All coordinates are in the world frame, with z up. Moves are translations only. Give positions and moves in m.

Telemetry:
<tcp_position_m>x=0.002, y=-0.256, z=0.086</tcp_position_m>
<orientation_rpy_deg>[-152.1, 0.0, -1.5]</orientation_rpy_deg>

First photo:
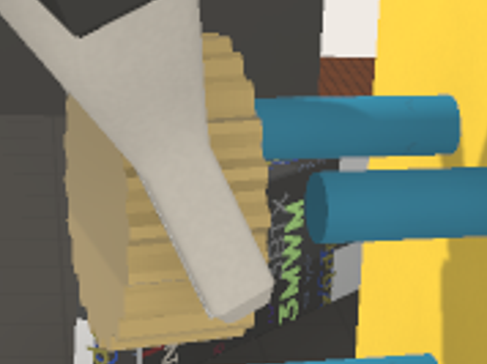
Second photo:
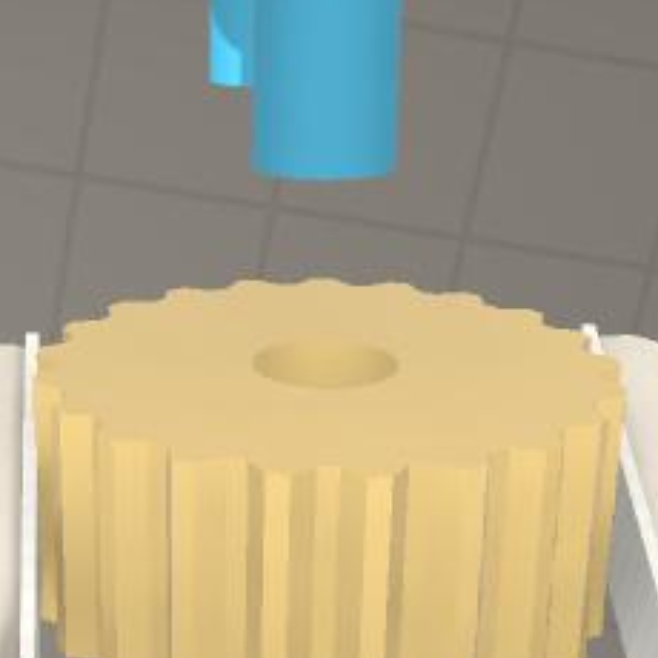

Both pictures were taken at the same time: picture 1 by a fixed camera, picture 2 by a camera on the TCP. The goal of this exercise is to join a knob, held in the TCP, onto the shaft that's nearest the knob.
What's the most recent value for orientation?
[-152.1, 0.0, -1.5]
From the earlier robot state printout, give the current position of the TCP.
x=0.002, y=-0.256, z=0.086
